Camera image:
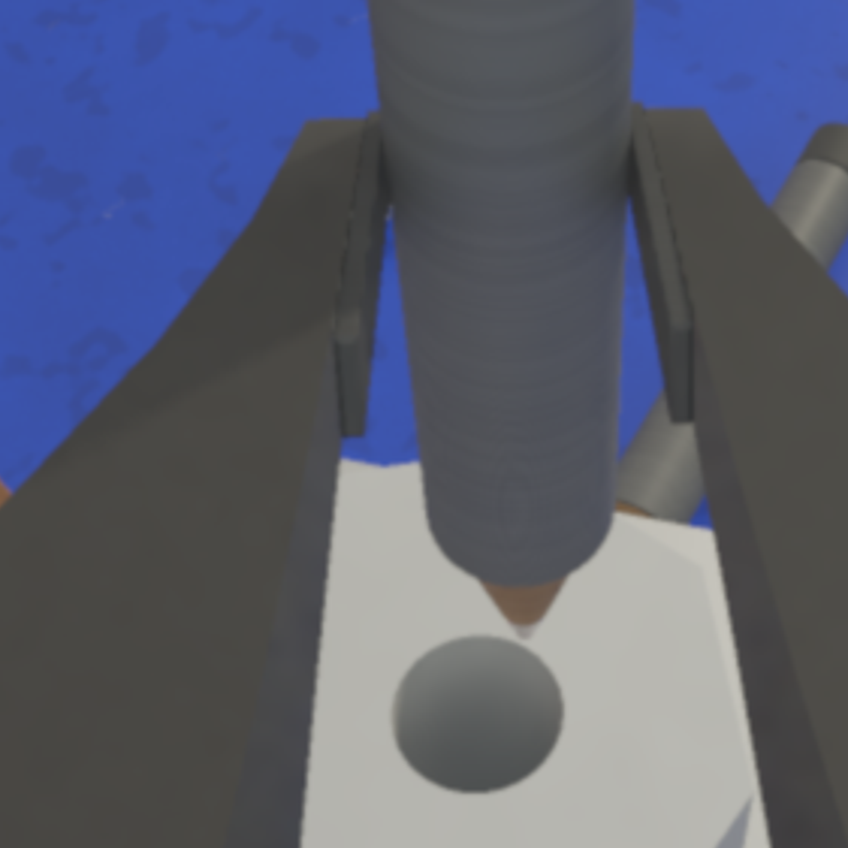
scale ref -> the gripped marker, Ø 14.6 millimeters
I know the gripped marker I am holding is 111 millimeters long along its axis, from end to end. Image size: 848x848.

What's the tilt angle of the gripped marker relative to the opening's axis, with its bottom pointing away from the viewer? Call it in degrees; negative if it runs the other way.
+1
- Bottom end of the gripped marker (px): x=525, y=632
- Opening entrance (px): x=477, y=712
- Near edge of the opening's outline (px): x=482, y=793
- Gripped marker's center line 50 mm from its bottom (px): x=512, y=284
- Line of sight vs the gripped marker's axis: 27 degrees
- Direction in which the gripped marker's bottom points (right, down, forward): [-0.04, 0.58, 0.81]
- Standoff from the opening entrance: 15 mm
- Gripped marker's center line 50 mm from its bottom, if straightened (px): x=510, y=275
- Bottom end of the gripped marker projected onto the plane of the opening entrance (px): x=528, y=710
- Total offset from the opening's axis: 5 mm
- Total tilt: 1 degree
